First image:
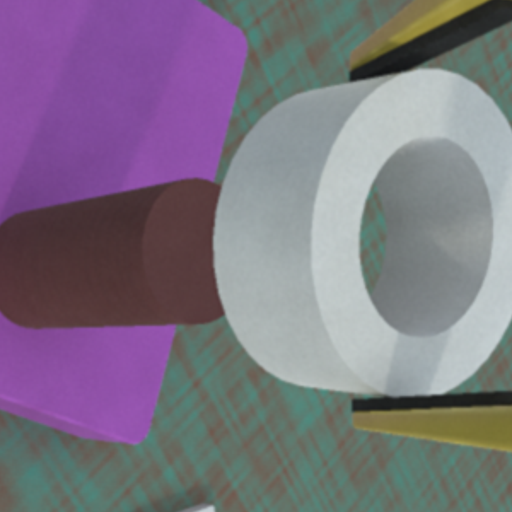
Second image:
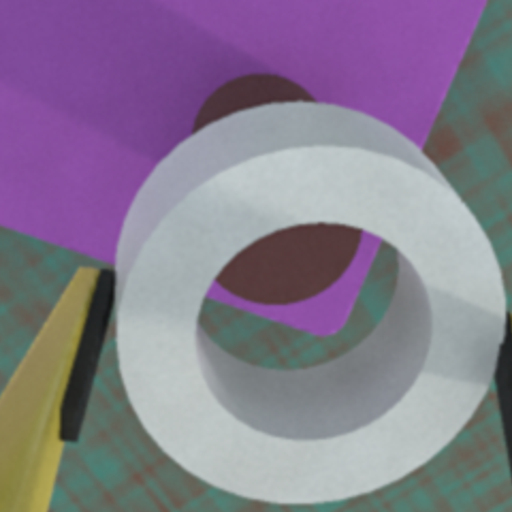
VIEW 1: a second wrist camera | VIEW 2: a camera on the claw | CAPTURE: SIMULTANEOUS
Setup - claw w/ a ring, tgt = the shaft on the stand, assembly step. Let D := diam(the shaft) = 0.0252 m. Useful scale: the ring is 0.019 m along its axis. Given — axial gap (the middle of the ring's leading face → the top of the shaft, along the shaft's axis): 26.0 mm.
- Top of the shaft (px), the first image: (198, 251)
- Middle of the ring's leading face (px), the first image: (324, 241)
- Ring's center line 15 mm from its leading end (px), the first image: (406, 238)
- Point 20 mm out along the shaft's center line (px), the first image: (287, 241)
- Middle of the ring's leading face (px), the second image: (293, 273)
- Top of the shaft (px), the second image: (277, 224)
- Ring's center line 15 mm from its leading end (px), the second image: (310, 321)
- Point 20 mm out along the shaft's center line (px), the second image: (286, 269)
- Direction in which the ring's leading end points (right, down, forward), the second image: [-0.15, -0.39, 0.91]
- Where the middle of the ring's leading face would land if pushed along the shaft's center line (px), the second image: (280, 214)
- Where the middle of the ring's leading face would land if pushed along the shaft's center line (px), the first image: (205, 254)
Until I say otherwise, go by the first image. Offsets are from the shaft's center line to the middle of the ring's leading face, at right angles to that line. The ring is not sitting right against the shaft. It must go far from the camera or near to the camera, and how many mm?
Near to the camera, by 1.5 mm.
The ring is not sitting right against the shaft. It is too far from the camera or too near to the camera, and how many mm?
Too far from the camera, by 1.5 mm.
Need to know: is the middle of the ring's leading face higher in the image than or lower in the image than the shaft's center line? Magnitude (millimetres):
Lower, 0.6 mm
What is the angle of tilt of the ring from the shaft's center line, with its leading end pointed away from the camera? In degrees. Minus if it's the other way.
3
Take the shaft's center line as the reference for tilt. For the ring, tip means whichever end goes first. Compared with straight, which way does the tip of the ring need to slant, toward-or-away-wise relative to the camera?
Toward the camera
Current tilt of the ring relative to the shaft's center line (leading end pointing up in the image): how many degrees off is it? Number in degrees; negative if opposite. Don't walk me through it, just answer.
4
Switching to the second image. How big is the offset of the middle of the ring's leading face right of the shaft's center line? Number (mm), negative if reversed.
0.8
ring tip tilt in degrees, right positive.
-3
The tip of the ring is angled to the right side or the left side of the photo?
It is angled to the left side.
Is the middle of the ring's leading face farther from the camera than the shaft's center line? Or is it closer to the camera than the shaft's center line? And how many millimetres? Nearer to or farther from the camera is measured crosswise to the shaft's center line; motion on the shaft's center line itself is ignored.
Closer, 1.5 mm
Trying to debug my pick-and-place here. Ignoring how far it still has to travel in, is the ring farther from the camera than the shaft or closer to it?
Closer
